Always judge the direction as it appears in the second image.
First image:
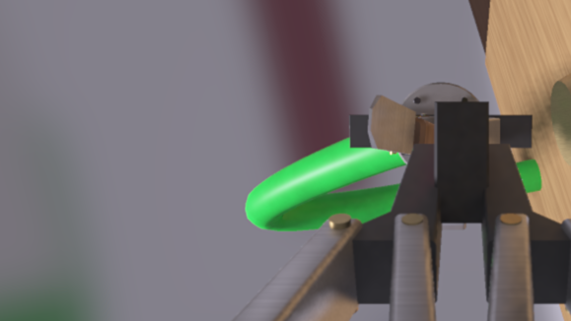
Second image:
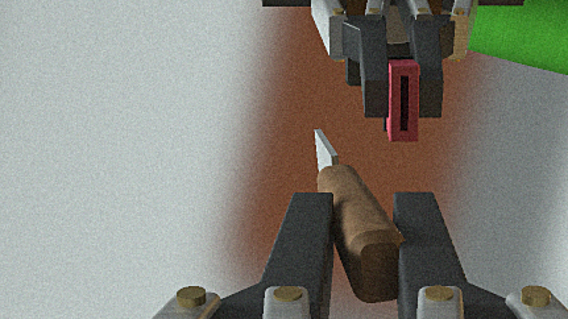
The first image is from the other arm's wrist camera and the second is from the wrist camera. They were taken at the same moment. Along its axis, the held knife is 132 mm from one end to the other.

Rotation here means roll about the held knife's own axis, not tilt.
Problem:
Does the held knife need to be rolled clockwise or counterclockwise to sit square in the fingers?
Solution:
Clockwise
